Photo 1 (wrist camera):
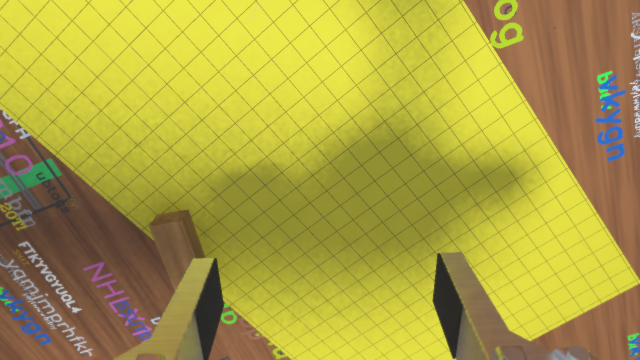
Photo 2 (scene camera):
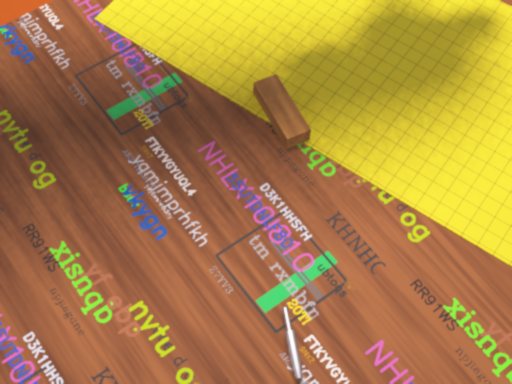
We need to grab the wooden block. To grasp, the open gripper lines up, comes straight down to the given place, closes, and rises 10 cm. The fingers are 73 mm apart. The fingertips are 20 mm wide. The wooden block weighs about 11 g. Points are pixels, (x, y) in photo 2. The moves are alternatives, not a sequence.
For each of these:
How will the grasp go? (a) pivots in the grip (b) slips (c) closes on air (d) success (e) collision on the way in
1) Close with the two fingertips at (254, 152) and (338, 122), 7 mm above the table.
d
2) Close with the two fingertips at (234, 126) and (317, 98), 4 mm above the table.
d
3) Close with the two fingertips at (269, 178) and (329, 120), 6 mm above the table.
b
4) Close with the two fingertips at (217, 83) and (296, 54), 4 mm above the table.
c
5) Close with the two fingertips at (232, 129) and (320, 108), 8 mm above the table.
d
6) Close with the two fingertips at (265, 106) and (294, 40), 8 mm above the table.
e
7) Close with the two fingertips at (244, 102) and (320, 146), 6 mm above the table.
d
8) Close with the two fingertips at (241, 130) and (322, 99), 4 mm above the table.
d
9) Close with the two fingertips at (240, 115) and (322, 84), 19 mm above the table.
c
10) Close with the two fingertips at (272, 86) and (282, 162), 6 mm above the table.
e
